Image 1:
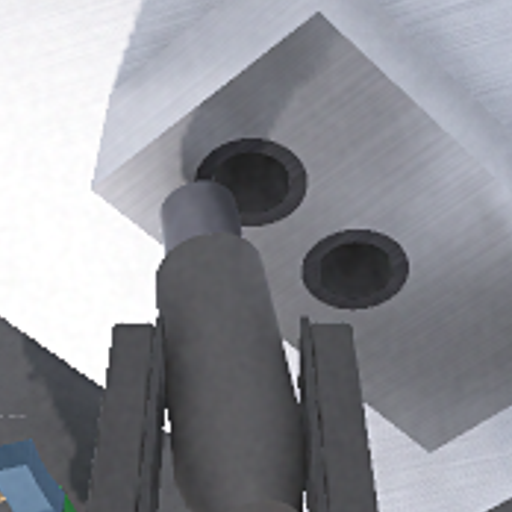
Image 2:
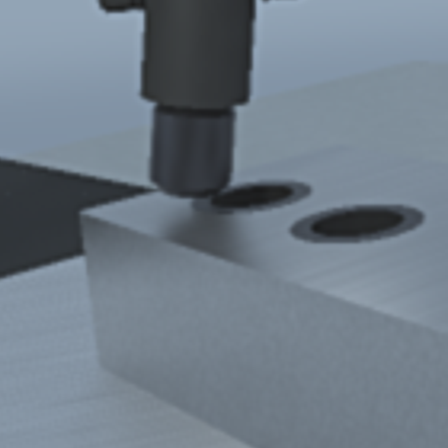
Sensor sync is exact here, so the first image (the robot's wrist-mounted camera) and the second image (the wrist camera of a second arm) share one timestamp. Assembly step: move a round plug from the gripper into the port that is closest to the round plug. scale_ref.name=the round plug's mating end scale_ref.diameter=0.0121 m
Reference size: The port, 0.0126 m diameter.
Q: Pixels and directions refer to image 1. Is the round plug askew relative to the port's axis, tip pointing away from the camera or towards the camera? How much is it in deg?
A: 1° away
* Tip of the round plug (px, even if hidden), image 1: (196, 203)
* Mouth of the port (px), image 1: (251, 183)
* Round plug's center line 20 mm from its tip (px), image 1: (215, 311)
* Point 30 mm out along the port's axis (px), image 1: (255, 356)
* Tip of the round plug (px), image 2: (189, 191)
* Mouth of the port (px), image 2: (251, 196)
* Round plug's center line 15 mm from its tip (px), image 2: (195, 90)
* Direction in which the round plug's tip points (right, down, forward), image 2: [-0.08, 0.99, 0.13]
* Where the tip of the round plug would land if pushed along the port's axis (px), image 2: (191, 204)
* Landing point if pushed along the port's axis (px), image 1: (197, 193)
